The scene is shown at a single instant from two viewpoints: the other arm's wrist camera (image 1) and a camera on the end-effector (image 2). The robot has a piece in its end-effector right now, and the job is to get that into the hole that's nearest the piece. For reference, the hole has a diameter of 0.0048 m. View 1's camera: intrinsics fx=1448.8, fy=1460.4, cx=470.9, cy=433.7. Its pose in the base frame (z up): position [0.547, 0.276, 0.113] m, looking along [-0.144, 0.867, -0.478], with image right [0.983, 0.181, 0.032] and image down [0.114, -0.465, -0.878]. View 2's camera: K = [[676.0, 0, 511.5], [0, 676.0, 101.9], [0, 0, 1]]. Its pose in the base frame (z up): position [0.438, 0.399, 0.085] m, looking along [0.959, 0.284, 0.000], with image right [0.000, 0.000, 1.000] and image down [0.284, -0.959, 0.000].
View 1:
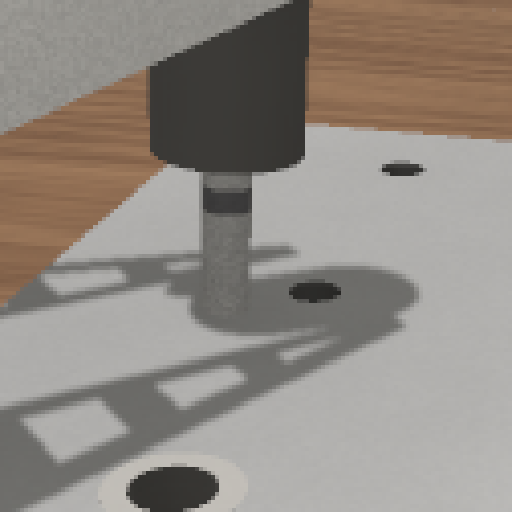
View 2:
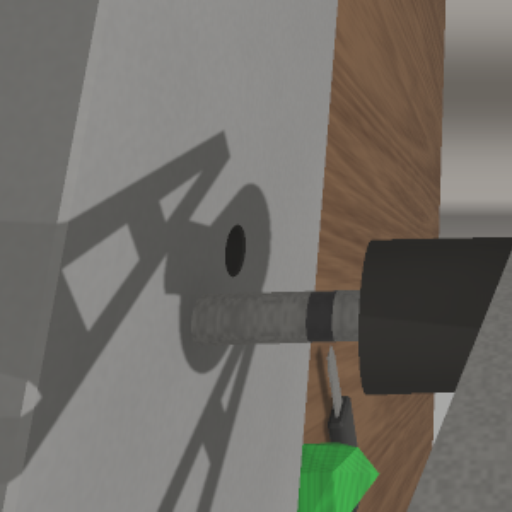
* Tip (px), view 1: (225, 308)
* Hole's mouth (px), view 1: (314, 291)
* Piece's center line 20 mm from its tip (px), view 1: (228, 98)
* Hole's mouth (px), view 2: (235, 250)
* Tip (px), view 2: (200, 319)
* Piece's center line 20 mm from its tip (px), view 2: (421, 313)
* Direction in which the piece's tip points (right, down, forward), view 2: [-1.00, 0.01, -0.06]
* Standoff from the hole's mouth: 0 mm
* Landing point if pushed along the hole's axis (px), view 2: (197, 319)
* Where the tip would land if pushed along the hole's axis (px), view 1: (225, 311)

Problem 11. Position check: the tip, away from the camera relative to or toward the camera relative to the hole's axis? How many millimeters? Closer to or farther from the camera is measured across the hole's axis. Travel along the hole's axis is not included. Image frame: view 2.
Toward, 7 mm

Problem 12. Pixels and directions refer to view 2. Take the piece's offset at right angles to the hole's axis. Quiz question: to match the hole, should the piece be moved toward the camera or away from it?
Away from it

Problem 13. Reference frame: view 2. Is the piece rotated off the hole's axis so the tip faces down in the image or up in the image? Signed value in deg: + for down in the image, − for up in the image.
1

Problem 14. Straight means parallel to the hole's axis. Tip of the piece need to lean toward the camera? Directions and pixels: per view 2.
No

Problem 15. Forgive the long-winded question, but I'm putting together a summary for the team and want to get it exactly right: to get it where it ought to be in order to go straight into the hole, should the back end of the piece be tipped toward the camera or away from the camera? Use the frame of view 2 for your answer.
Toward
